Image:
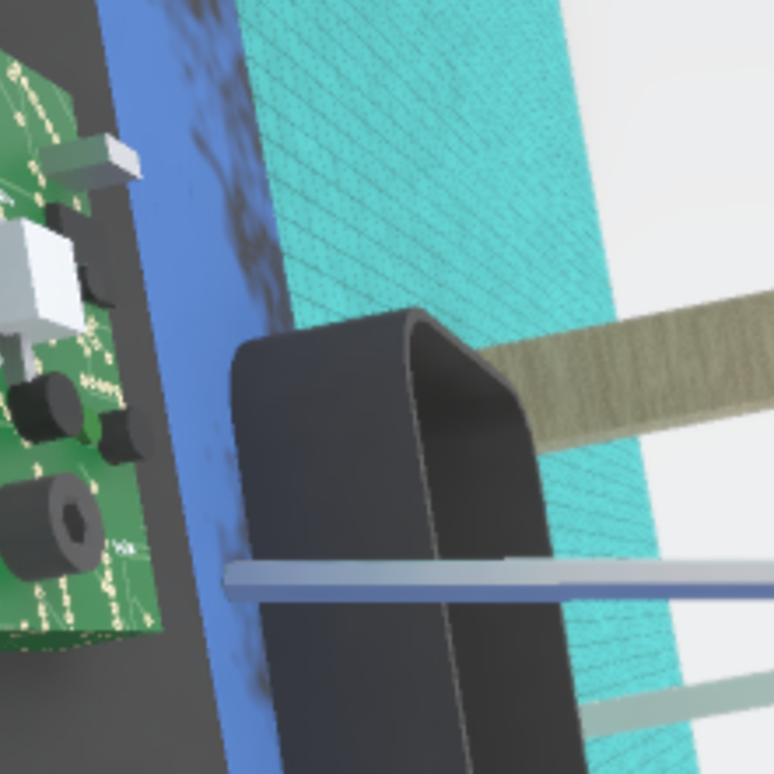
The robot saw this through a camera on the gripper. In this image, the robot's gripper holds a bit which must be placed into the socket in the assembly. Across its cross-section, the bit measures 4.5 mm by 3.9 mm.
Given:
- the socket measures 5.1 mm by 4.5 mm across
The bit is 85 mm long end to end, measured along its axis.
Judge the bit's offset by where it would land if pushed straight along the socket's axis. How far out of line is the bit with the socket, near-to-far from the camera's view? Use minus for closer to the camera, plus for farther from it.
-4 mm

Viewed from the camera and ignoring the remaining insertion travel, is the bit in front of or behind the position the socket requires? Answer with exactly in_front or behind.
in_front

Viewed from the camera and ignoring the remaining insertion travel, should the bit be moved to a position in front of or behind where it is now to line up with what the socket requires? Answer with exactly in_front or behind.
behind

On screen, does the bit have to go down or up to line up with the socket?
Up

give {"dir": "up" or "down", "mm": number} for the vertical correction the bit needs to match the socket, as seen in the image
{"dir": "up", "mm": 9}

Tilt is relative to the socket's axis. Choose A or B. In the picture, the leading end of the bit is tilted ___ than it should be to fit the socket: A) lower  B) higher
B
